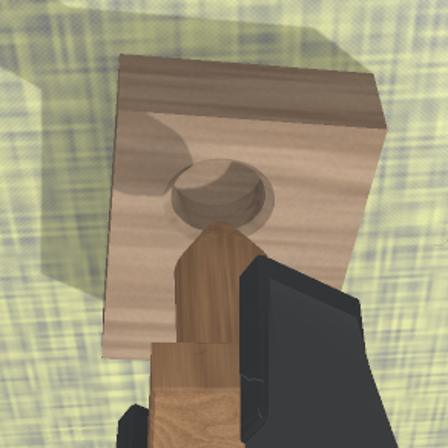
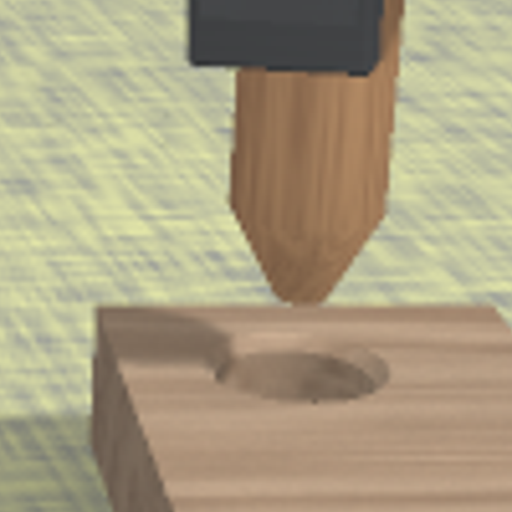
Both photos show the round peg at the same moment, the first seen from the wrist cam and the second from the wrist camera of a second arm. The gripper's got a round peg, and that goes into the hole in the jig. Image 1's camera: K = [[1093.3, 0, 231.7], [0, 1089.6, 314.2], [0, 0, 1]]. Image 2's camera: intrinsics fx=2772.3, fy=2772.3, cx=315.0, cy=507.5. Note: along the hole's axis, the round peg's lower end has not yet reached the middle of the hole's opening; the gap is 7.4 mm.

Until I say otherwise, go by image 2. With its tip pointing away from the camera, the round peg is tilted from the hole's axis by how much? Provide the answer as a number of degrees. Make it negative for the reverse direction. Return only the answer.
0
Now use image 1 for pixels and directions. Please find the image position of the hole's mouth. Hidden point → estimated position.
[218, 202]
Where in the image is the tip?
[220, 233]
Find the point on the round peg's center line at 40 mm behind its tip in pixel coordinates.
[235, 435]
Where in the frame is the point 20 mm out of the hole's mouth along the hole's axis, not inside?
[225, 289]
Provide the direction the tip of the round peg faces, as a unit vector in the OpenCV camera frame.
[-0.06, -0.73, 0.68]
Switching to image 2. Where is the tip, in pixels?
[300, 295]
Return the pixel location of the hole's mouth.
[296, 366]
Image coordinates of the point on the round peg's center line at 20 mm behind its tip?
[315, 92]
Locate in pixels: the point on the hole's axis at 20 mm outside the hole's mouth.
[311, 168]
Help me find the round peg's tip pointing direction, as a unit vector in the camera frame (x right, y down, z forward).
[-0.07, 0.91, 0.41]
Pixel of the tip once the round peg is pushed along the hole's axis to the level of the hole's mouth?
[294, 366]
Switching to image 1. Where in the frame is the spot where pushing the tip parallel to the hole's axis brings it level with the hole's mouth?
[217, 202]
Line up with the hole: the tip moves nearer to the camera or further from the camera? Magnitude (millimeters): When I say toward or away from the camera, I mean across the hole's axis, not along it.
0.0 mm
